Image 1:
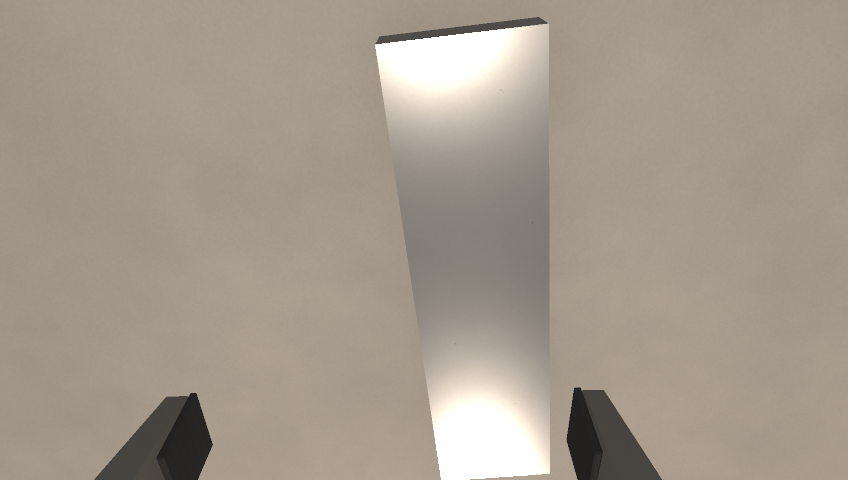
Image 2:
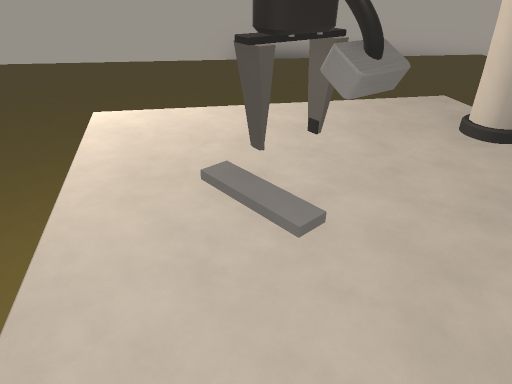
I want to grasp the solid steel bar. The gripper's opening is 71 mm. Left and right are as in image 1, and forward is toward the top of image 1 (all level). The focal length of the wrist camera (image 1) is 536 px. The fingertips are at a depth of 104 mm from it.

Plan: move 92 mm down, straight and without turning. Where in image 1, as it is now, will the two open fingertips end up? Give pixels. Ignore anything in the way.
(301, 213) and (508, 208)

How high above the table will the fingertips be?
-23 mm

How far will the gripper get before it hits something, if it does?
About 56 mm

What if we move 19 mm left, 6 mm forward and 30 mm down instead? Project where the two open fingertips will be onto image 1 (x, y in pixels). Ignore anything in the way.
(165, 305) and (462, 300)

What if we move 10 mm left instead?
(152, 418) and (515, 413)

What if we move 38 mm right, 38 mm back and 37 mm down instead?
(409, 412) and (656, 409)

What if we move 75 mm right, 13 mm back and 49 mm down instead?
(538, 321) and (788, 316)

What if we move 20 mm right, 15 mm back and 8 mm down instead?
(321, 441) and (644, 436)
